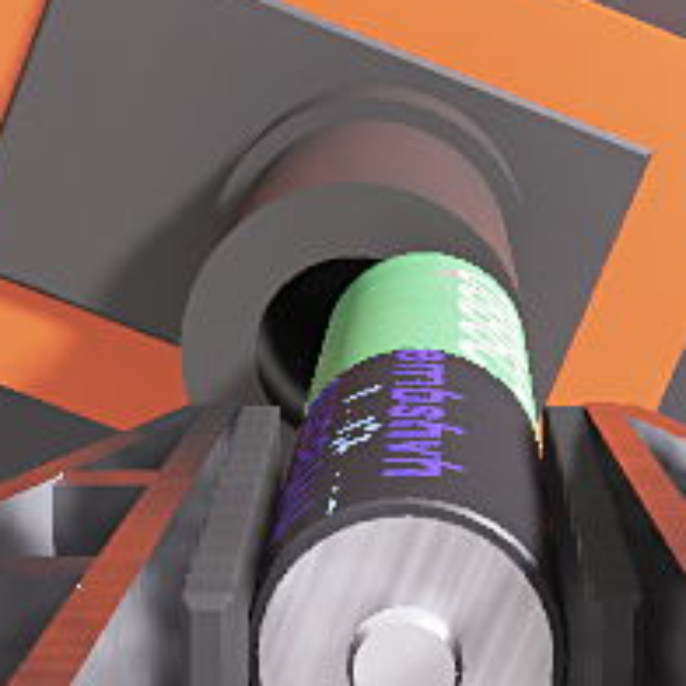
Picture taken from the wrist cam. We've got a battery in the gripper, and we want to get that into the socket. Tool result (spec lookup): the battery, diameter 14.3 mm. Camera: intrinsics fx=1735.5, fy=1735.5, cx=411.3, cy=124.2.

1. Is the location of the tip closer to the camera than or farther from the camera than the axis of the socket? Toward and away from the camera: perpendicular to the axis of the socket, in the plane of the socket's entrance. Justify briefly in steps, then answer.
Tip at x=425, y=348, socket at x=354, y=353
Gap along the axis ≈ 3.6 mm
Pushed straight in, it lands at x=425, y=335
Its miss has a component of 24.1 px closer to the camera
Scale that way ≈ 13.1 px/mm
Offset = 24.1 / 13.1 = 1.8 mm
=> Closer
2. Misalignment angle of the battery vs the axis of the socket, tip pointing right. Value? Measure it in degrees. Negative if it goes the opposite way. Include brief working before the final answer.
Tip at x=425, y=348
50 mm back along its center line: x=405, y=658
If it were straight, that would be at x=421, y=658
The difference has a component of 16.2 px left
At about 22.96 px/mm, that's 16.2 / 22.96 = 0.7 mm
Its tail end leans asin(0.7 / 50) = 1° that way, so its tip points right
=> 1
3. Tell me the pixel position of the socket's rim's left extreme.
x=255, y=345
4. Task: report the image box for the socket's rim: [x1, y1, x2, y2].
[254, 256, 453, 449]
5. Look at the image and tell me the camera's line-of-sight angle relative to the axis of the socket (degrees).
16 degrees
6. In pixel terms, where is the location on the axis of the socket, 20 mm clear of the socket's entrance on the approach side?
x=340, y=440
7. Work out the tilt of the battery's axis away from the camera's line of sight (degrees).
16 degrees
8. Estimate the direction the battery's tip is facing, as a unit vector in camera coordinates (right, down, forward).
[0.02, -0.14, 0.99]
